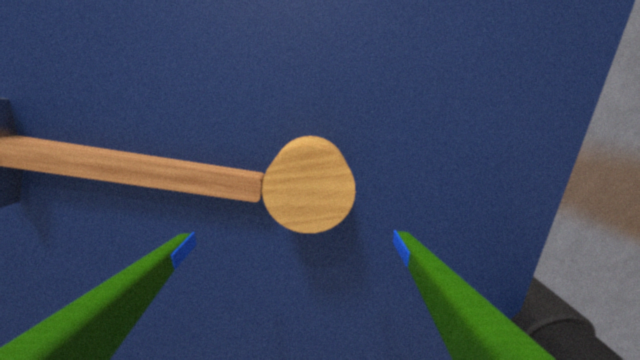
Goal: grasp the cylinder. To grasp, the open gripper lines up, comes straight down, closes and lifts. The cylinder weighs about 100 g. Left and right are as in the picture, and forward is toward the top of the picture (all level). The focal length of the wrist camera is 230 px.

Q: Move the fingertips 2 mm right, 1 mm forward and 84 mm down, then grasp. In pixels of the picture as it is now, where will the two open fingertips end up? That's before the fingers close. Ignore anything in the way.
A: (248, 179) and (362, 179)

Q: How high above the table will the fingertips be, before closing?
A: 24 mm

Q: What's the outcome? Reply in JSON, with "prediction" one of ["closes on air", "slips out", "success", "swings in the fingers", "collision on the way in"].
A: {"prediction": "success"}
